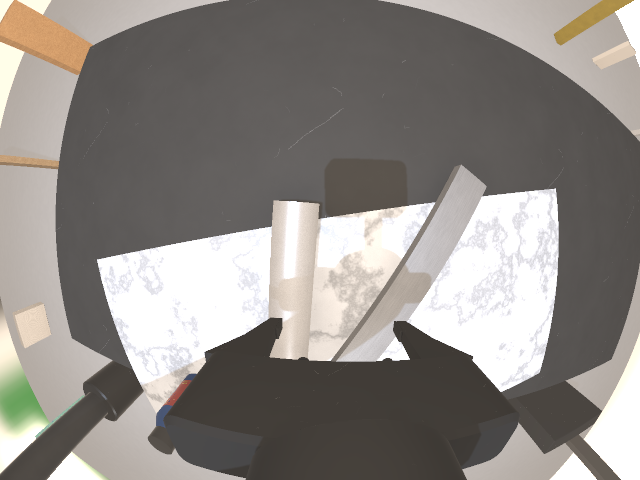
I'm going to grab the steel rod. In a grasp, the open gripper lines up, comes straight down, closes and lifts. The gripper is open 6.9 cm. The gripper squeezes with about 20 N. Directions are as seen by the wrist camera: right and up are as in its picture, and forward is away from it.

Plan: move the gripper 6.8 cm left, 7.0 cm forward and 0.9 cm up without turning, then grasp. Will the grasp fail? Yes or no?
Yes

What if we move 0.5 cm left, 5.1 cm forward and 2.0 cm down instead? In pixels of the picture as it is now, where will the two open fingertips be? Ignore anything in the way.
(285, 325) and (368, 328)

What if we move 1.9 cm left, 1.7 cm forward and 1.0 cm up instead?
(258, 300) and (359, 305)

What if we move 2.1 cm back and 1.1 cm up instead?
(276, 316) and (405, 319)

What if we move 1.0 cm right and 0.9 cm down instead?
(298, 336) and (406, 337)
